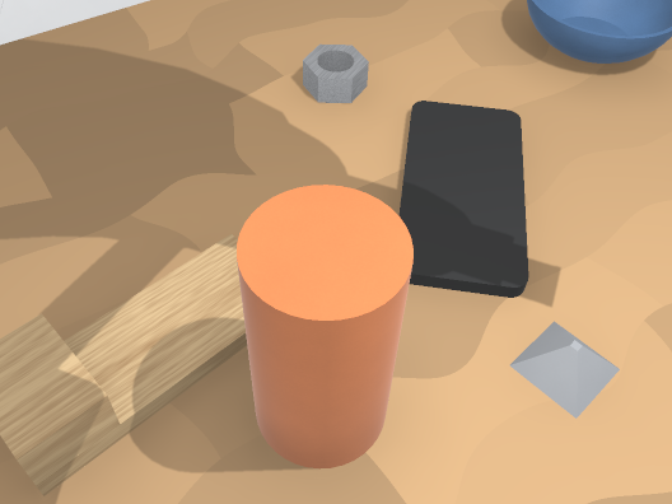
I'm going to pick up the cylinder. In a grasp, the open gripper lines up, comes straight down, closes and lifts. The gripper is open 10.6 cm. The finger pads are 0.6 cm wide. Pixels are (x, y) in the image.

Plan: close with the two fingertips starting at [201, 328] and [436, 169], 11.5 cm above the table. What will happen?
The fingers miss it, and close on air.
